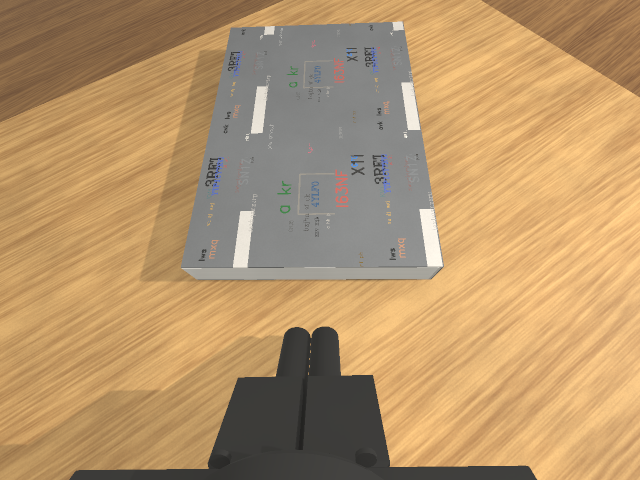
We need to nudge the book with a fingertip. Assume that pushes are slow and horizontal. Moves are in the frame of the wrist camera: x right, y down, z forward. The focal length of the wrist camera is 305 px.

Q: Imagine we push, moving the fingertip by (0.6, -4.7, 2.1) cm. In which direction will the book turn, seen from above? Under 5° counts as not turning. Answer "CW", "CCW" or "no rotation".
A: no rotation

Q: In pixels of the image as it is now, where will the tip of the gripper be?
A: (322, 239)

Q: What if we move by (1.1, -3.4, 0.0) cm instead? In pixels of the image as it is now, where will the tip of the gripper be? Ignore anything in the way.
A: (334, 266)

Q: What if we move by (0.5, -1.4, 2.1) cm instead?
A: (322, 299)
